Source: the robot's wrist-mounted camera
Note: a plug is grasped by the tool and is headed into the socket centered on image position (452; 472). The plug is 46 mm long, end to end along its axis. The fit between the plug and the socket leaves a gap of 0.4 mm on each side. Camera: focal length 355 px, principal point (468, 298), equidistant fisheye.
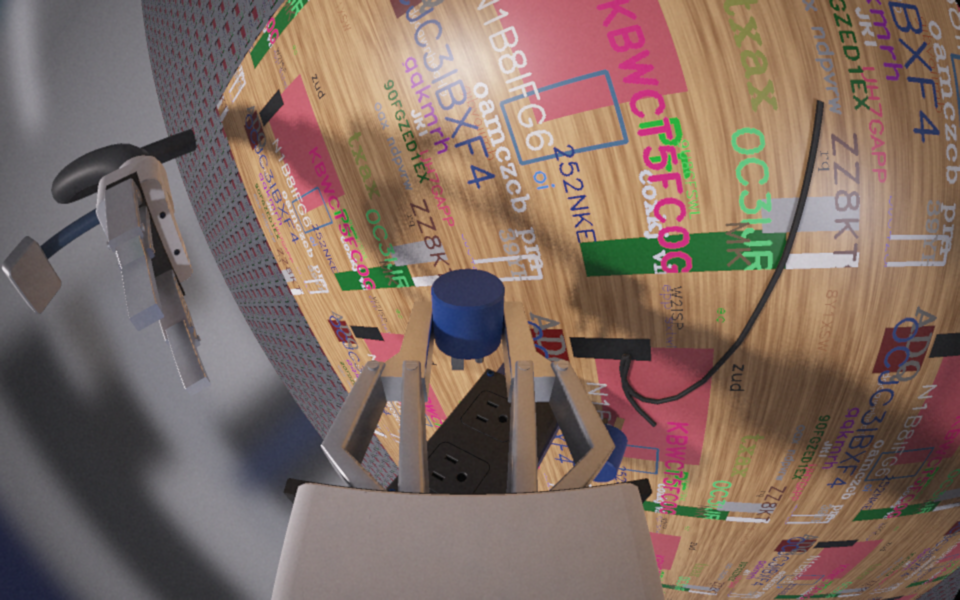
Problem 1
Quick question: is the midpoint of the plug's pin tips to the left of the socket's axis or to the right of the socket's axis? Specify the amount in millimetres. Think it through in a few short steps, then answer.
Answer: Tip at (468, 360), socket at (452, 472)
Gap along the axis ≈ 45.7 mm
Pushed straight in, it lands at (470, 413)
Its miss has a component of 22.5 px to the right
Scale that way ≈ 1.76 px/mm
Offset = 22.5 / 1.76 = 12.8 mm
=> 12.8 mm right
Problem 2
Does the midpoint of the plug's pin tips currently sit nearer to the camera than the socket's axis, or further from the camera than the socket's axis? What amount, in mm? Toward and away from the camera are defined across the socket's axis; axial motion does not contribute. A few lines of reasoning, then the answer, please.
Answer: Tip at (468, 360), socket at (452, 472)
Gap along the axis ≈ 45.7 mm
Pushed straight in, it lands at (470, 413)
Its miss has a component of 56.9 px further from the camera
Scale that way ≈ 1.45 px/mm
Offset = 56.9 / 1.45 = 39.2 mm
=> 39.2 mm further
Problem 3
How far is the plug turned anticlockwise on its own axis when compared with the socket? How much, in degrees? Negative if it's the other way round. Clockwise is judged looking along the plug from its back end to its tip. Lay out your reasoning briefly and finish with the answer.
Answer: Across its tip, its midline runs from (452, 360) to (483, 360)
Matched to the socket, that would run from (454, 354) to (481, 366)
So it's rolled about 32° anticlockwise
=> 32
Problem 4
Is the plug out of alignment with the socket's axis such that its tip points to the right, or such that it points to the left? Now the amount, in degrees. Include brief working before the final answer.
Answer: Tip at (468, 360)
30 mm back along its center line: (468, 315)
If it were straight, that would be at (466, 314)
The difference has a component of 1.8 px to the right
At about 2.17 px/mm, that's 1.8 / 2.17 = 0.8 mm
Its back end leans asin(0.8 / 30) = 2° that way, so its tip points to the left
=> 2° left
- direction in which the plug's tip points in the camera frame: [0.00, 0.81, 0.58]
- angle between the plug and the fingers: 90°
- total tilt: 2°
